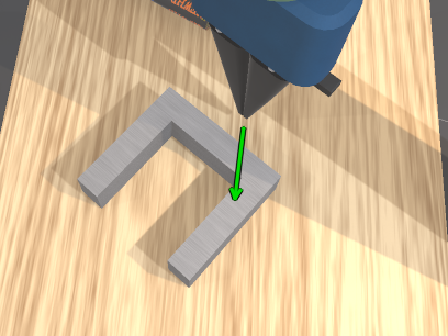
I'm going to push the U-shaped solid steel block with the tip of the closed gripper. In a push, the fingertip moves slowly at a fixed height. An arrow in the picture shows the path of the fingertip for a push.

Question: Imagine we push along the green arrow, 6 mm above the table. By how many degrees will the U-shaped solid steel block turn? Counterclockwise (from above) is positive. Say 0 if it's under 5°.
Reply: -22
